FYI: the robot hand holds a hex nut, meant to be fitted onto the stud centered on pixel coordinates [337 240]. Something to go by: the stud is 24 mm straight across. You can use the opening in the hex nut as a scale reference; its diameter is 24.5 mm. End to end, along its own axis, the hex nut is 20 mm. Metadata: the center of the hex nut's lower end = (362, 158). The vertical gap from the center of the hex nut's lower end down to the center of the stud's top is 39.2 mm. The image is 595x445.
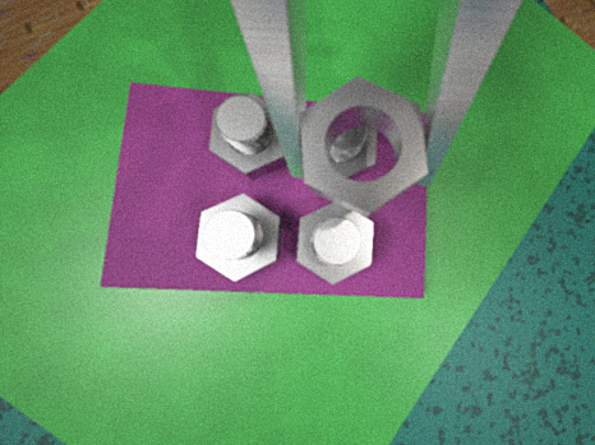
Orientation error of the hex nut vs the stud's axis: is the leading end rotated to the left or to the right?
right
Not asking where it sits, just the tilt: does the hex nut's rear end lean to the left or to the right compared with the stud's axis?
left
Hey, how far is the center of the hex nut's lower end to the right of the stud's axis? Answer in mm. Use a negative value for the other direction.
7.0
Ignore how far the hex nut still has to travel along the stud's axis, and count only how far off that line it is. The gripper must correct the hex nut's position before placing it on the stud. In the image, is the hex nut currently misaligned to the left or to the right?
To the right
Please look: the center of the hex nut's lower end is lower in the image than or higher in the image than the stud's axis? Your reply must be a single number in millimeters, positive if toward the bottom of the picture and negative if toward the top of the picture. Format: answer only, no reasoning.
-29.7
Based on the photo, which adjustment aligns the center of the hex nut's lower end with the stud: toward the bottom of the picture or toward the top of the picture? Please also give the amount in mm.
29.7 mm down
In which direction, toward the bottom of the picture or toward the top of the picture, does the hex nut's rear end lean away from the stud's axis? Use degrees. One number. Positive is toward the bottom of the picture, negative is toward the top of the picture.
2
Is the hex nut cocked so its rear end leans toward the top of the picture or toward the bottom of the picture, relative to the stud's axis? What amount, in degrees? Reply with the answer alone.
2° down
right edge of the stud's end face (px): (360, 240)
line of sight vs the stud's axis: 3°
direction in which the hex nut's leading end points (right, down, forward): [-0.03, 0.10, 0.99]
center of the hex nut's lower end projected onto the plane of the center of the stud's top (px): (352, 179)
